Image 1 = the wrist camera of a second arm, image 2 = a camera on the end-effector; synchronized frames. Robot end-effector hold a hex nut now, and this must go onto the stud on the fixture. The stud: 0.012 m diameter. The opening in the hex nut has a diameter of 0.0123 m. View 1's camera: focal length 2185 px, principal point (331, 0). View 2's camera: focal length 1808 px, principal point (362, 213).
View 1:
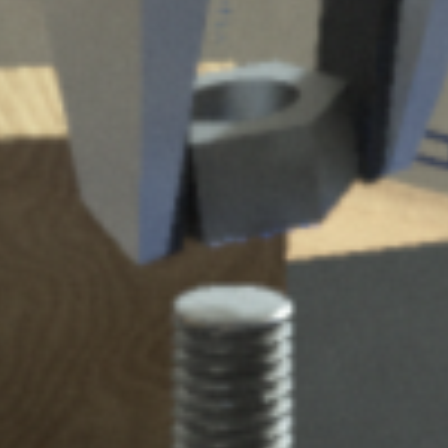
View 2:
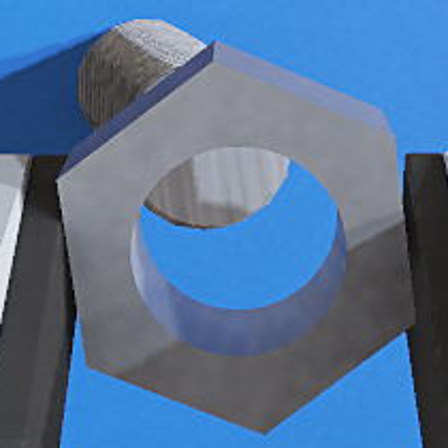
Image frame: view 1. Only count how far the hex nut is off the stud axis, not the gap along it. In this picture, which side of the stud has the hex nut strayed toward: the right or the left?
It has strayed toward the right.
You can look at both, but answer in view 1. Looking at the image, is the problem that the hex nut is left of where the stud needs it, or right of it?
It's right of it.
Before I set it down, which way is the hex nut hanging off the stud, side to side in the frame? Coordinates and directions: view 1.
Right
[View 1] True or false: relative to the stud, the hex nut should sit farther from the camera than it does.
True
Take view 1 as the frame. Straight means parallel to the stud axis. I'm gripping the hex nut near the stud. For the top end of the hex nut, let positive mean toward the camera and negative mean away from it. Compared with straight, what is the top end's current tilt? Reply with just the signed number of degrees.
7
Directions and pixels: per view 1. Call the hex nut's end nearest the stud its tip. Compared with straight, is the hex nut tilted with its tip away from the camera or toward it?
It's tilted with its tip away from the camera.
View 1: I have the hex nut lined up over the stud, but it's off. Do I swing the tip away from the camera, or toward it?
Toward the camera.
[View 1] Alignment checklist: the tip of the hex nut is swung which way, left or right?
right
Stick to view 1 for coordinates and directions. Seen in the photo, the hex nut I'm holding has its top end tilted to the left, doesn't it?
Yes
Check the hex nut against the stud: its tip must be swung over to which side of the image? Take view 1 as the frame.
Left
